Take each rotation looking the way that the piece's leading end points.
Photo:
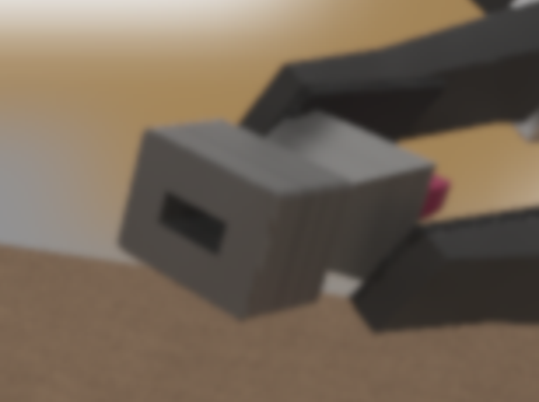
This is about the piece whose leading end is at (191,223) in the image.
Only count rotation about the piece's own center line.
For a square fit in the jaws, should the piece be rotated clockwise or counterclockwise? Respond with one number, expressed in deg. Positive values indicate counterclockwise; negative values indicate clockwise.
24
